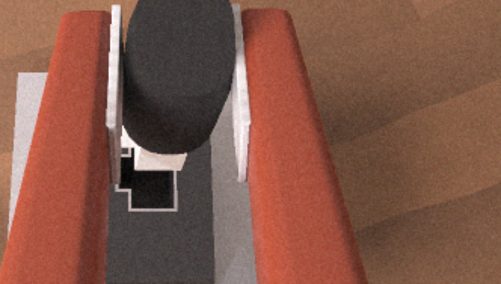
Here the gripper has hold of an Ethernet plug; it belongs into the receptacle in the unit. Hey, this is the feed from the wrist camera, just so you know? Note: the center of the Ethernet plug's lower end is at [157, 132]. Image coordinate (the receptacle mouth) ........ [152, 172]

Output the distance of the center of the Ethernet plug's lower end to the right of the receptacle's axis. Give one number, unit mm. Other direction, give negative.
+0.1

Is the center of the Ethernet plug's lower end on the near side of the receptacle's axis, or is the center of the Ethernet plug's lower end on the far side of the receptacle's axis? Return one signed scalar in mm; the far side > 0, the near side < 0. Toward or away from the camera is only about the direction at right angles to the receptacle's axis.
-1.1

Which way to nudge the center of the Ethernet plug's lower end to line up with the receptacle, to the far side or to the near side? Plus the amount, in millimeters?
far side, 1.1 mm

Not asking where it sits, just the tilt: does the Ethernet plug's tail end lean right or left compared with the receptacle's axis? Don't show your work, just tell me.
right

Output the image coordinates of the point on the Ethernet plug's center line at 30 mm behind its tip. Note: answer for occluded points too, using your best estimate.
[180, 50]

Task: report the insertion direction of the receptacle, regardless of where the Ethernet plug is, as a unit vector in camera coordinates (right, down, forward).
[-0.06, 0.45, 0.89]

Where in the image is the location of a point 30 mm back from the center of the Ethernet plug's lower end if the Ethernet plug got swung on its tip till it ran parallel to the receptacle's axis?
[166, 49]

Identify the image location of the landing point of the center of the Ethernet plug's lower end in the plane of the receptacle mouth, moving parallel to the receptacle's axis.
[152, 179]

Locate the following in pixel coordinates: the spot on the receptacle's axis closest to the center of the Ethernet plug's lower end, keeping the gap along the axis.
[157, 125]

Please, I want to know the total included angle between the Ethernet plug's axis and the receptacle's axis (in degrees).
3°
